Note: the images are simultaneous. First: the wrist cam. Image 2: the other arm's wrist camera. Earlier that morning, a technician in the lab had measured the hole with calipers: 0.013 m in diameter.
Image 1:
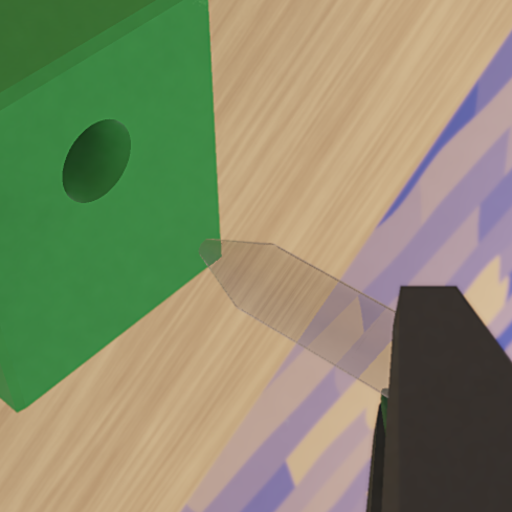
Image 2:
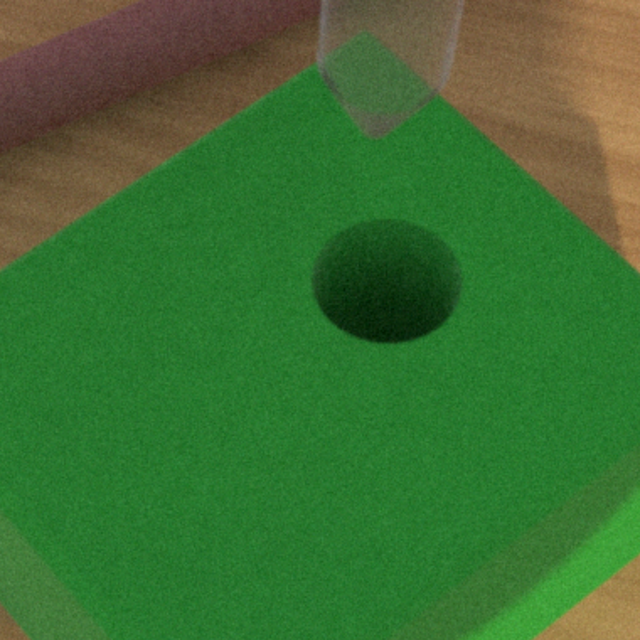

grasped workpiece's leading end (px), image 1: (204, 246)
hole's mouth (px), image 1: (97, 161)
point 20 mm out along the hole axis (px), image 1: (197, 226)
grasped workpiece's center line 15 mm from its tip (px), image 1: (295, 298)
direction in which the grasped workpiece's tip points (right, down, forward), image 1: [-0.78, -0.49, 0.39]
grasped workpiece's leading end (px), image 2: (375, 125)
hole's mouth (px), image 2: (386, 280)
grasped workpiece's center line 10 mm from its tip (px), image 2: (386, 46)
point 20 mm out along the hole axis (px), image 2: (399, 133)
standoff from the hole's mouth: 21.9 mm
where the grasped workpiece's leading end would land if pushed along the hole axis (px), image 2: (364, 287)
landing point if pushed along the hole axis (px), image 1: (95, 174)

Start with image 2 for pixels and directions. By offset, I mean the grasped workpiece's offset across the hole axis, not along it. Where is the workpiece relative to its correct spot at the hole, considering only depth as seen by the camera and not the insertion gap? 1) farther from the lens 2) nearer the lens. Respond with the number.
2

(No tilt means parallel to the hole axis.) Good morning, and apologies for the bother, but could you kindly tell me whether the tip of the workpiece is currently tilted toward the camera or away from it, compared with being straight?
Away

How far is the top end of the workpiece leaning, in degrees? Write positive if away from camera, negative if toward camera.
-5°
